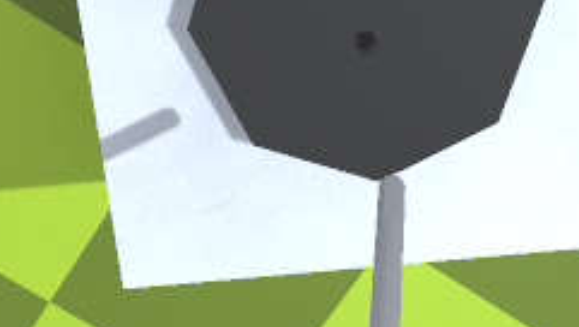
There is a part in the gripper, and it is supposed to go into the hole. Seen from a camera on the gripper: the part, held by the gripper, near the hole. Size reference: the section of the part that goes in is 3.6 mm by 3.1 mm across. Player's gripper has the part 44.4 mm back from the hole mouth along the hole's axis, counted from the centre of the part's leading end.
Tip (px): (392, 184)
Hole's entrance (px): (365, 43)
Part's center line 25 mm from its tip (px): (386, 302)
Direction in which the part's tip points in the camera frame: [0.09, -0.63, 0.77]
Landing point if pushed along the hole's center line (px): (373, 94)
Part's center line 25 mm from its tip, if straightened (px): (407, 255)
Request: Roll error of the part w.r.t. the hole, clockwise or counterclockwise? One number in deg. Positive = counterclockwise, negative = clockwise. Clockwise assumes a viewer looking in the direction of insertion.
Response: -6
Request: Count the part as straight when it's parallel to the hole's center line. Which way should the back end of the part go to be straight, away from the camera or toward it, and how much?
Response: Toward the camera, 14 degrees.
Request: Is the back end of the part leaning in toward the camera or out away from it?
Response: away
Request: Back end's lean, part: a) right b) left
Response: b
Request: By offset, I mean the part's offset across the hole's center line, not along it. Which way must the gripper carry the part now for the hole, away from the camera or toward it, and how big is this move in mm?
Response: Toward the camera, 9 mm.
